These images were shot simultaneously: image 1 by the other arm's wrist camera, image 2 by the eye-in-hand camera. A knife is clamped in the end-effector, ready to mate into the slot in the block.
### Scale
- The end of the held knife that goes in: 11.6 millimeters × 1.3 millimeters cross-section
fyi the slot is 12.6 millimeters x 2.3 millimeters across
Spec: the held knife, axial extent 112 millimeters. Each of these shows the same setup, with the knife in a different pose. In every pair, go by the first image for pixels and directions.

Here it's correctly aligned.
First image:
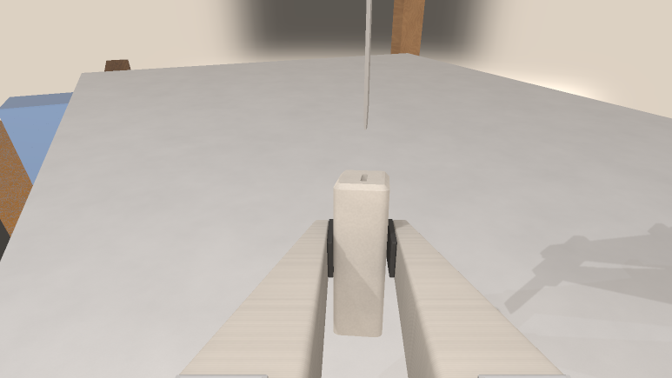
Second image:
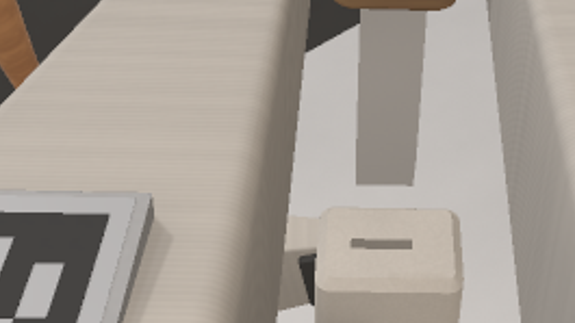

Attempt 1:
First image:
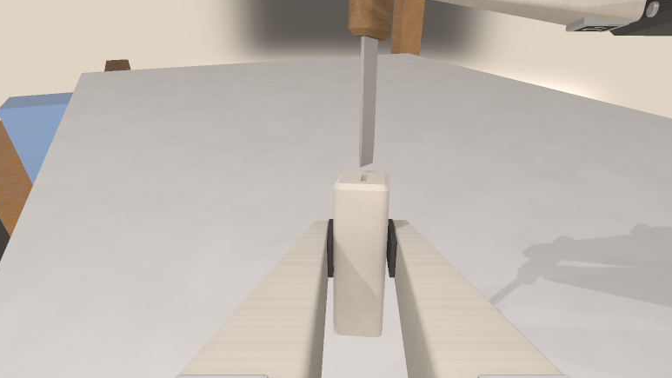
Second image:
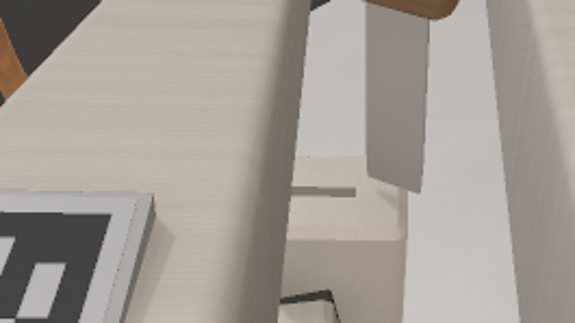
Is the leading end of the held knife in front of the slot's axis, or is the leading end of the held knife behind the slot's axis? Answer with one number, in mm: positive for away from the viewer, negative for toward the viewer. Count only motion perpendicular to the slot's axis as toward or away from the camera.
14
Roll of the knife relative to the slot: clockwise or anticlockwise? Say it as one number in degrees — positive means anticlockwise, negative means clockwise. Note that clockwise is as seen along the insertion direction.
-23
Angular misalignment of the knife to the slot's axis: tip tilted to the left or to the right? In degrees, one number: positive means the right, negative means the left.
0
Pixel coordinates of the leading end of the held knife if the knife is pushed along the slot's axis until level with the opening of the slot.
(366, 170)
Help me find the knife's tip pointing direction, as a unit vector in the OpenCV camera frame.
[-0.01, 0.93, 0.38]

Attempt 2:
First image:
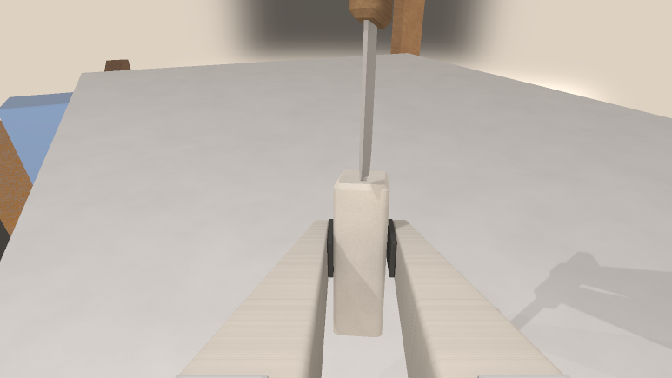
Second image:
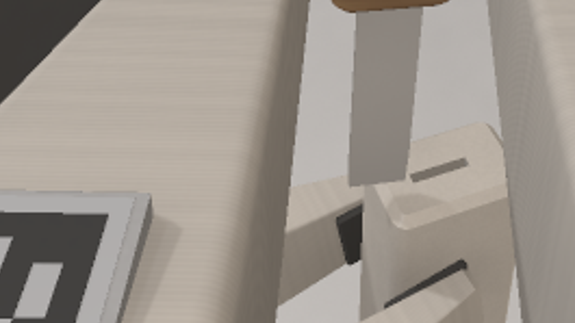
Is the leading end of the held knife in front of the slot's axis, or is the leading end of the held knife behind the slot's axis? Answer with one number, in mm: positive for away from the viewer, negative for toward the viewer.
-14
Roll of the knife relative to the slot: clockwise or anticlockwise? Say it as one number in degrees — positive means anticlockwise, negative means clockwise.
-12
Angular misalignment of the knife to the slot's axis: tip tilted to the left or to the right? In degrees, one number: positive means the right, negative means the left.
-1
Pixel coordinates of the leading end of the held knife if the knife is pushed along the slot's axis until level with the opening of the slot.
(364, 185)
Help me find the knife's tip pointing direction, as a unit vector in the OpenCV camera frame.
[-0.03, 0.94, 0.35]

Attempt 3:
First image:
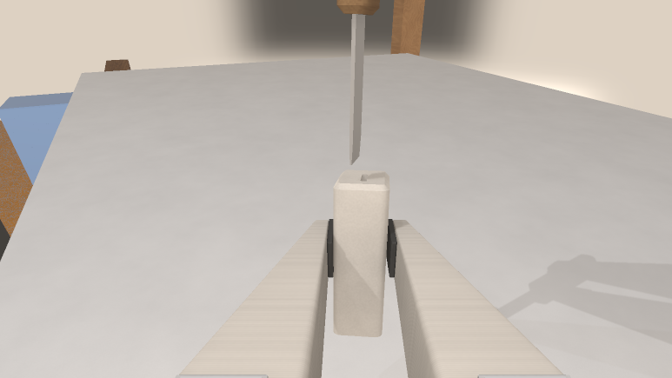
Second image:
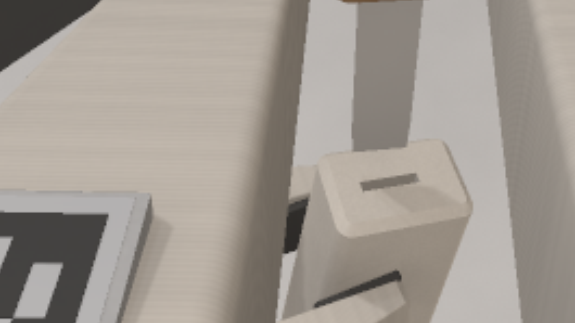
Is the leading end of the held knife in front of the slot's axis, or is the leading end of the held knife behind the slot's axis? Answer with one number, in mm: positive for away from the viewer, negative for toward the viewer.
-2
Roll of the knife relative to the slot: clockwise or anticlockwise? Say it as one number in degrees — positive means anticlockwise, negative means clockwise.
-10
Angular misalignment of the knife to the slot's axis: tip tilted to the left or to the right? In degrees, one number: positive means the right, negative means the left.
-1
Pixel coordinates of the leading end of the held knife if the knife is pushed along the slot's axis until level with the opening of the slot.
(354, 178)
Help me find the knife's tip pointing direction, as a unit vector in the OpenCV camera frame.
[-0.02, 0.87, 0.50]
